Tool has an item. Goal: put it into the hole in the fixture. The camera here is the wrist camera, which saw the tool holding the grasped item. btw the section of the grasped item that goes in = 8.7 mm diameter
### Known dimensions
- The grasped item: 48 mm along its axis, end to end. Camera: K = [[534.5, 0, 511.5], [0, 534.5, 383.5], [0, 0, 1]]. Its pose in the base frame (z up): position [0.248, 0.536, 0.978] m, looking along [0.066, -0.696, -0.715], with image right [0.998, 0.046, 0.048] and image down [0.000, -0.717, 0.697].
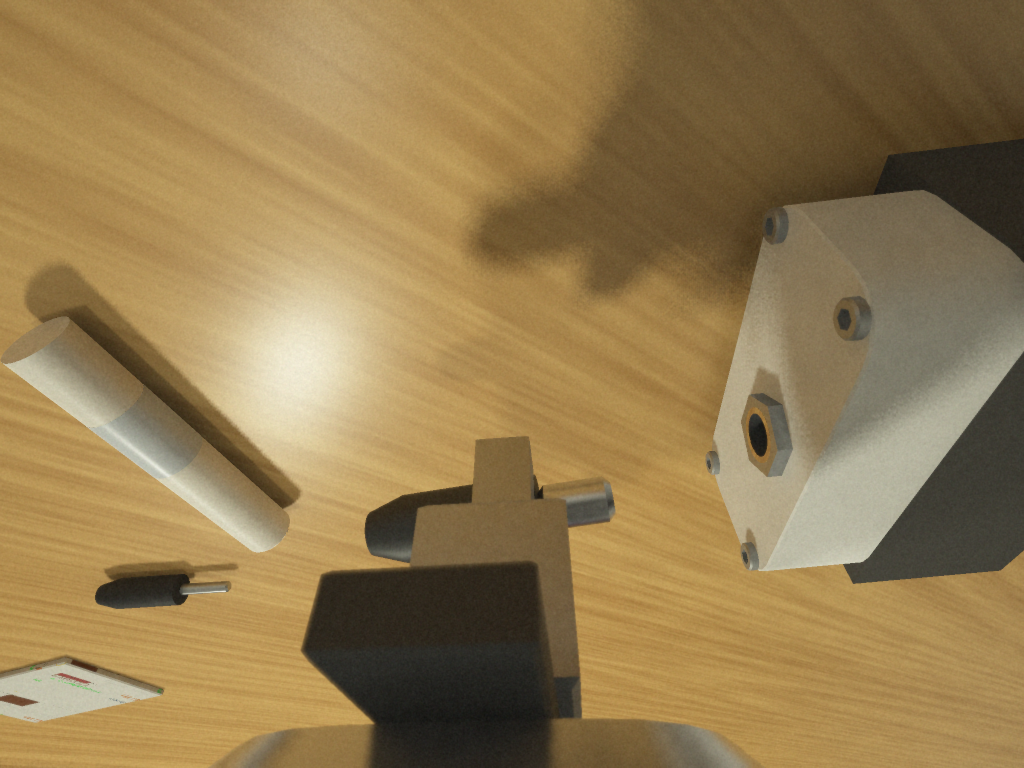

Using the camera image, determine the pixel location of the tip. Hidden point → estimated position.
[612, 497]
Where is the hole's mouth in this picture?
[757, 434]
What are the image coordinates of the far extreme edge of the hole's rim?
[749, 436]
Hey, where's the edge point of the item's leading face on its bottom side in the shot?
[615, 514]
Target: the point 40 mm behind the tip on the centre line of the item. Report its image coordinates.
[410, 528]
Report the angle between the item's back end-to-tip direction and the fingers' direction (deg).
87°
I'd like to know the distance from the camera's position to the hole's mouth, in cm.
12.6 cm
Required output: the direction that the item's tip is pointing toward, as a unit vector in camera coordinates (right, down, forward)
[0.98, -0.17, -0.10]
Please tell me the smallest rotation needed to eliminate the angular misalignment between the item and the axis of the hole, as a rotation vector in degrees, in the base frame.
[0, 0, -5]
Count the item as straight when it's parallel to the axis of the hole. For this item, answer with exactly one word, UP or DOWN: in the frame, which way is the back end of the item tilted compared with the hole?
DOWN
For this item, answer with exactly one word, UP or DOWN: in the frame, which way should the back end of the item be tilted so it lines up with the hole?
UP
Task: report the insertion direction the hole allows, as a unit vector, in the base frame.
[0.99, 0.15, 0.00]
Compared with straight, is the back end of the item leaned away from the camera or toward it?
Away from the camera
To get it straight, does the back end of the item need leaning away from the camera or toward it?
Toward the camera
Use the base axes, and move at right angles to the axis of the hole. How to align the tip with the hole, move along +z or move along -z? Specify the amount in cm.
-z, 1.5 cm
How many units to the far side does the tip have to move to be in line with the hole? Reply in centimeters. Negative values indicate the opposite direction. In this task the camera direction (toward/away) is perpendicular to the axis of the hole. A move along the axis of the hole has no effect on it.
1.2
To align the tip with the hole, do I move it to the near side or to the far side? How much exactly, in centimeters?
far side, 1.2 cm
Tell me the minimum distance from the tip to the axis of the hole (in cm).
1.5 cm
